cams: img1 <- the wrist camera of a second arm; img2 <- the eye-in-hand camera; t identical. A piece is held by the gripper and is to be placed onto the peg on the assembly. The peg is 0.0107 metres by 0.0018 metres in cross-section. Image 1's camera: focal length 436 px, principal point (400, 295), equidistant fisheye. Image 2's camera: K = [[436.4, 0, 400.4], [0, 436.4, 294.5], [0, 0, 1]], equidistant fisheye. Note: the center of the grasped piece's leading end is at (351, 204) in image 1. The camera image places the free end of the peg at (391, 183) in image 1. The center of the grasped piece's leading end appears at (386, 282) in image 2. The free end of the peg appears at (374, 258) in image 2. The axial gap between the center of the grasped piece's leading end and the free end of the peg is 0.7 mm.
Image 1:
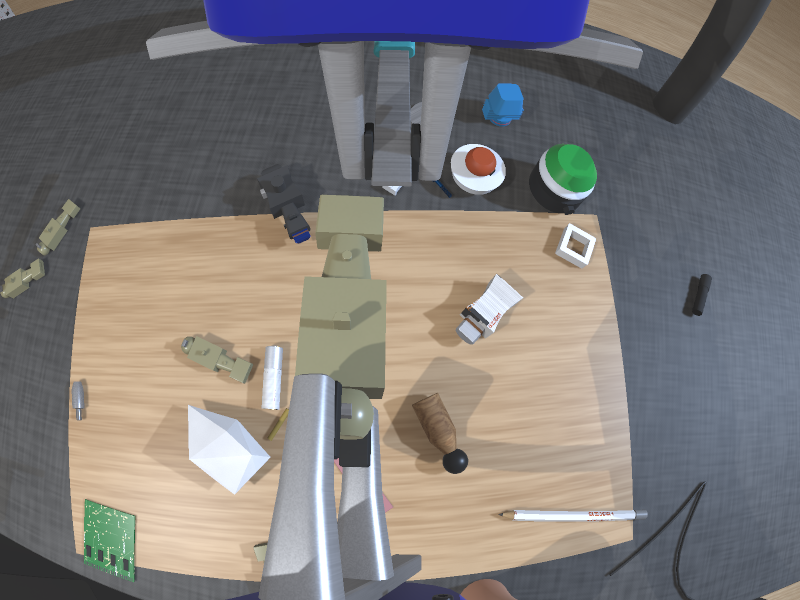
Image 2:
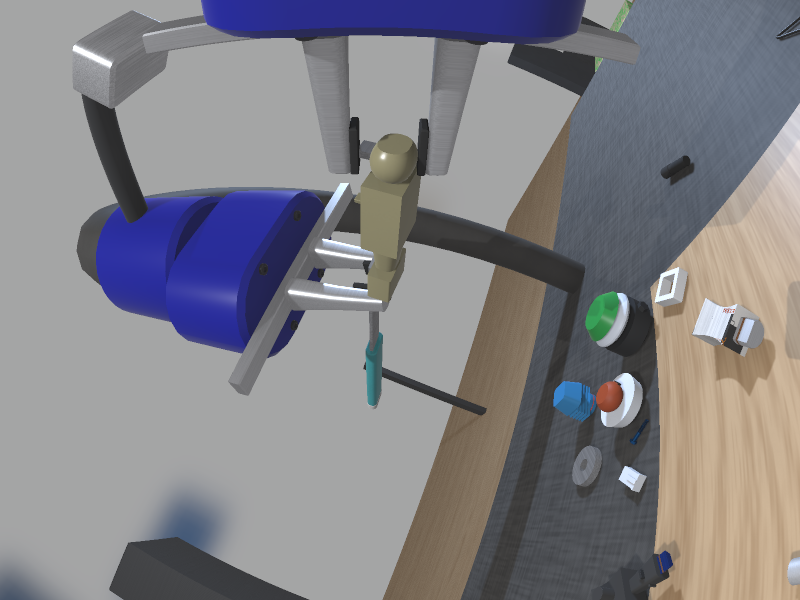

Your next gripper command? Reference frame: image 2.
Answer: Twist the piece 4° counterclockwise, as seen from its back end. Shift the piece 4.8 mm left and 13.0 mm away from the camera. Then guide it straight on.

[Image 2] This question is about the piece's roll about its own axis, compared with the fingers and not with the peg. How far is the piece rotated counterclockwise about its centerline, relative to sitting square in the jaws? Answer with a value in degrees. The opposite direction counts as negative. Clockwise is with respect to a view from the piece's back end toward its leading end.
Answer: -20
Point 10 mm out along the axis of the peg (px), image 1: (391, 213)
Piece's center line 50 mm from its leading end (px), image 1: (340, 380)
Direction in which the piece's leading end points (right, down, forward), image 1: [0.00, -0.91, 0.42]
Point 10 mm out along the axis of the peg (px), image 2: (374, 241)
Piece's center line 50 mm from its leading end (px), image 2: (392, 179)
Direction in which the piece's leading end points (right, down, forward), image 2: [-0.06, 0.60, 0.80]
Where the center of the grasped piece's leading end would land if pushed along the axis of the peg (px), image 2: (386, 284)
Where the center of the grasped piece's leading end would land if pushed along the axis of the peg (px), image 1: (352, 202)

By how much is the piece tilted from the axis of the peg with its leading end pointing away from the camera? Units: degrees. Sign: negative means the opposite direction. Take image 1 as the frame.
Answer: -1

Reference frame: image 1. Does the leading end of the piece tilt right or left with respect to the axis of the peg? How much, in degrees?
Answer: 0°
